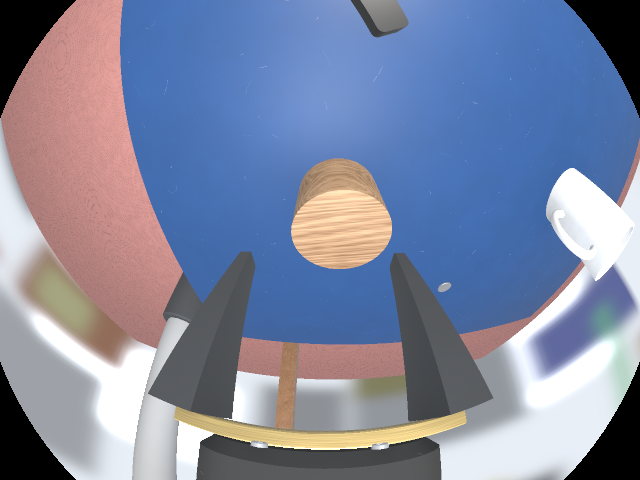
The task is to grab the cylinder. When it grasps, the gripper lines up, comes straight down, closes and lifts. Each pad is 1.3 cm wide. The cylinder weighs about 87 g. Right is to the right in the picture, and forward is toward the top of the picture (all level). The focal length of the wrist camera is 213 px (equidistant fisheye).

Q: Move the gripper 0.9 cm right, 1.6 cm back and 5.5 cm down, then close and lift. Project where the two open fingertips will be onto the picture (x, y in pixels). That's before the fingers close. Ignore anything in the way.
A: [286, 222] and [382, 223]

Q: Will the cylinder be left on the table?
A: No

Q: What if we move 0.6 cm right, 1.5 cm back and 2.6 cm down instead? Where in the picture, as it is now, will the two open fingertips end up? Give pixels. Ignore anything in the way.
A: [274, 245] and [386, 247]

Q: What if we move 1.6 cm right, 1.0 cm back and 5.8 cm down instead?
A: [294, 213] and [391, 215]

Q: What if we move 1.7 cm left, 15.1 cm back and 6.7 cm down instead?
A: [278, 301] and [338, 303]

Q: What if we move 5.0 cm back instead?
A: [269, 305] and [374, 306]

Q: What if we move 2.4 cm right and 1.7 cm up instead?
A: [292, 284] and [438, 281]

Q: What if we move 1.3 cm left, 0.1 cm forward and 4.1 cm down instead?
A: [250, 215] and [360, 215]

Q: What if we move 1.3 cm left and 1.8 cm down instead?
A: [241, 237] and [365, 238]

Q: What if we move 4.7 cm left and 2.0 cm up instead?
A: [172, 279] and [304, 289]
